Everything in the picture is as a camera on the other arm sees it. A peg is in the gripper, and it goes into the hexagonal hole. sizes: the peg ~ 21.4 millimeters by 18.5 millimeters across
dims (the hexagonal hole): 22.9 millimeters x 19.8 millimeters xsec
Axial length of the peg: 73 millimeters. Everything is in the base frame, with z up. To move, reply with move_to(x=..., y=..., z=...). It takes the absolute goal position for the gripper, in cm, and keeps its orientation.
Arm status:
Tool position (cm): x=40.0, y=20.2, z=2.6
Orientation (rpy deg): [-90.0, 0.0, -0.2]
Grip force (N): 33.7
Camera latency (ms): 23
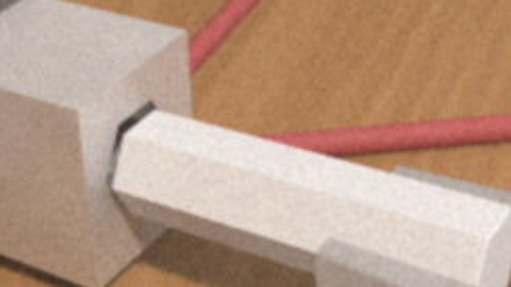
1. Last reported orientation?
[-90.0, 0.0, -0.2]
